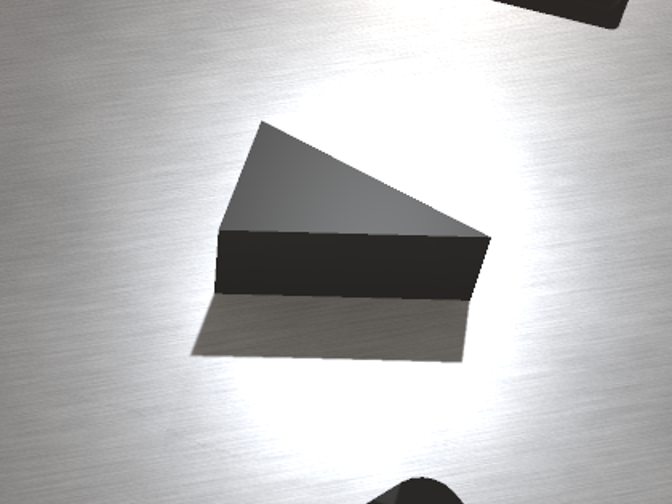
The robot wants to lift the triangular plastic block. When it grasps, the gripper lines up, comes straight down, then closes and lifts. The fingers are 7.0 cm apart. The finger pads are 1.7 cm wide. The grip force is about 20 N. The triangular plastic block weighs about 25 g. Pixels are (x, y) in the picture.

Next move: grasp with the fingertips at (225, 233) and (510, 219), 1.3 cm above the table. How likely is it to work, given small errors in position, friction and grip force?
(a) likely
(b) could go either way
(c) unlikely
b
